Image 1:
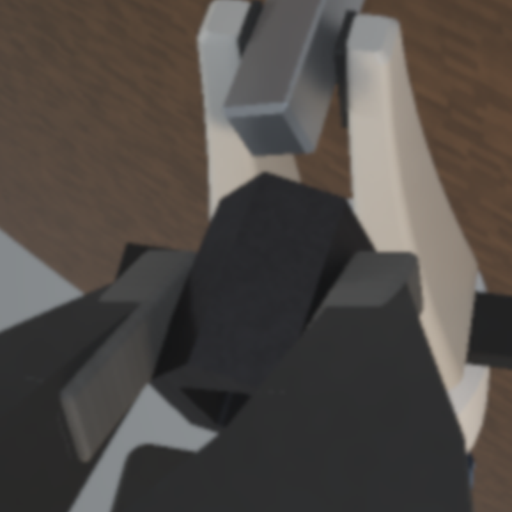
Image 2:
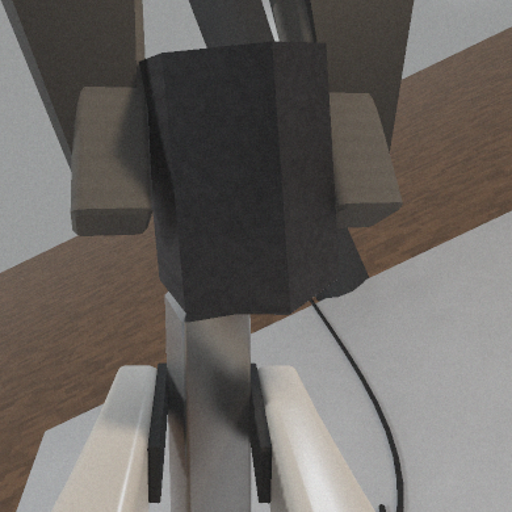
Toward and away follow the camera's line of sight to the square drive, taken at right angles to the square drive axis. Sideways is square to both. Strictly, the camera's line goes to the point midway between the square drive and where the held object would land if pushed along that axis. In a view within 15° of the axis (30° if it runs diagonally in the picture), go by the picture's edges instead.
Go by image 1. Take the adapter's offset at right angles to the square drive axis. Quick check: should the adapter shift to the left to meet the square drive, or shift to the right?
It should shift to the left.
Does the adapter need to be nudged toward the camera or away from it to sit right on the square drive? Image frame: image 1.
Toward it
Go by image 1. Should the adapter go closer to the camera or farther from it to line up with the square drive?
Closer
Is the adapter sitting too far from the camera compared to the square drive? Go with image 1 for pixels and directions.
Yes
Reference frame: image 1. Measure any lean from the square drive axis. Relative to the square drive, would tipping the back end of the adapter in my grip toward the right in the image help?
Yes
